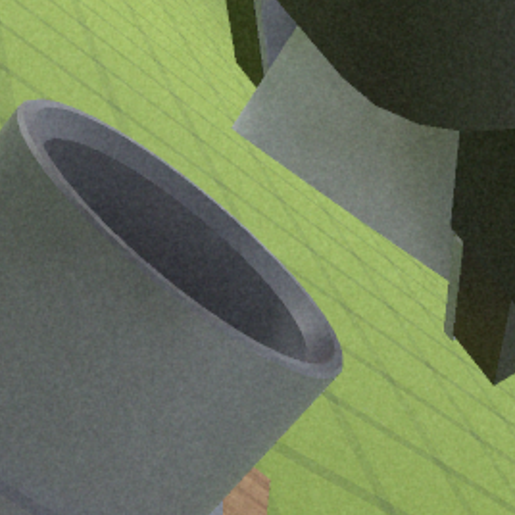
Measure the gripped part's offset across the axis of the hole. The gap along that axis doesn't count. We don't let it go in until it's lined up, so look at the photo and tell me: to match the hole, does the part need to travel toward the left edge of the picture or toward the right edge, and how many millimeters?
Toward the left edge, 11.0 mm
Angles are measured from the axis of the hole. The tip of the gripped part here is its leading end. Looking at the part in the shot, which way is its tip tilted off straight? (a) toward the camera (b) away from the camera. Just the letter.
a
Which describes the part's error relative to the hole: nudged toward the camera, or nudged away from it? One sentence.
It's nudged away from the camera.
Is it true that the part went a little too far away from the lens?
Yes
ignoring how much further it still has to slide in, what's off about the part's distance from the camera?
it's too far
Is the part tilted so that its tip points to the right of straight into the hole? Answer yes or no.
yes
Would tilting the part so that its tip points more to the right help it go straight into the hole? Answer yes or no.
no
